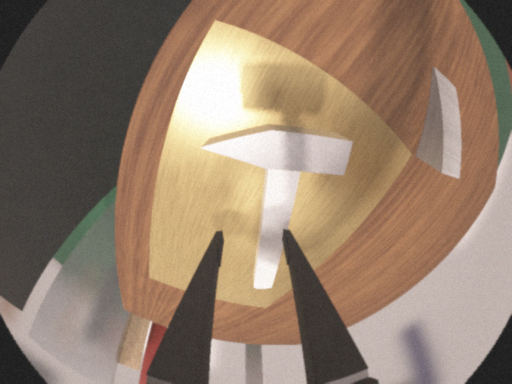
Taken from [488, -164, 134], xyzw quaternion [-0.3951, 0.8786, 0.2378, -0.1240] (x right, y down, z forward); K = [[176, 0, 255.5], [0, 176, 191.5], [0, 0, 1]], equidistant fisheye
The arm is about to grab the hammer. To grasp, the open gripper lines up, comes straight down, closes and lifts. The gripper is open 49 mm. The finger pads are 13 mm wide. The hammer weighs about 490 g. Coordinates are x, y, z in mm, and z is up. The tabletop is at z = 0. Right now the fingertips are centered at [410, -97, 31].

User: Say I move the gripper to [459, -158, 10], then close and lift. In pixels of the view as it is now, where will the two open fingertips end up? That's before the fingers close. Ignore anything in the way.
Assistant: [236, 133] and [304, 134]

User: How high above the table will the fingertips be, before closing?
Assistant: 10 mm

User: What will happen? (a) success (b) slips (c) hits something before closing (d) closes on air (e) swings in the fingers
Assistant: c

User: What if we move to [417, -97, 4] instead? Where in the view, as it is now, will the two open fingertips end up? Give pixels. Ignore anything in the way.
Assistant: [221, 211] and [274, 210]

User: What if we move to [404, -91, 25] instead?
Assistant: [224, 237] and [280, 236]
